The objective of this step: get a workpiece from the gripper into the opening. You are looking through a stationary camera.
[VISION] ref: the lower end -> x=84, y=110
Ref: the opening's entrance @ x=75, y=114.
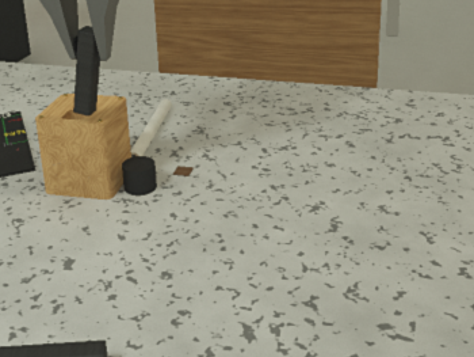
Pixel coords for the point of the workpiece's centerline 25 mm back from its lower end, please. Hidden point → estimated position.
x=86, y=83

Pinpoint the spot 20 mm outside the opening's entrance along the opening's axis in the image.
x=73, y=92

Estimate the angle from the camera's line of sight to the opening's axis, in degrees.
67

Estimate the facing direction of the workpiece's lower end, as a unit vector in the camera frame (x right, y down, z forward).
[-0.11, 0.91, 0.39]

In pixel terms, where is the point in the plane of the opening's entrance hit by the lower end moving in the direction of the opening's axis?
x=86, y=122

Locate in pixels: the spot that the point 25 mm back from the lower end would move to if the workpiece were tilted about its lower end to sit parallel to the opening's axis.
x=81, y=82

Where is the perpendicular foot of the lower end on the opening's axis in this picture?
x=74, y=103

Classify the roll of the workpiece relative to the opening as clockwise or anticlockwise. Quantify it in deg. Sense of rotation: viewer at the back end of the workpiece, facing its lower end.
Hard to tell from this view: probably between 21° clockwise and 12° anticlockwise. A closer look or another angle would help.

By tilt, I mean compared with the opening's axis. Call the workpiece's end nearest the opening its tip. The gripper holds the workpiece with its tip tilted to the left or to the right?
The tip is tilted to the left.

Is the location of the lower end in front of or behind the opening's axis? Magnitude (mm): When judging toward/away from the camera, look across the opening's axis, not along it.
Hard to tell from this view: somewhere between 22.0 mm in front and 9.0 mm in front. A closer look or another angle would help.

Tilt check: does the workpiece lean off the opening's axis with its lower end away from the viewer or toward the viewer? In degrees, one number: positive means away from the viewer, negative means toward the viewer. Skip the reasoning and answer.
+4

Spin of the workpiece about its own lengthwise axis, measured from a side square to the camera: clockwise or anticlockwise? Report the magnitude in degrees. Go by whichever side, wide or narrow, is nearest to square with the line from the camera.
Unclear from this view: somewhere between 29° clockwise and 4° anticlockwise. I'd look again from closer, or from another side.
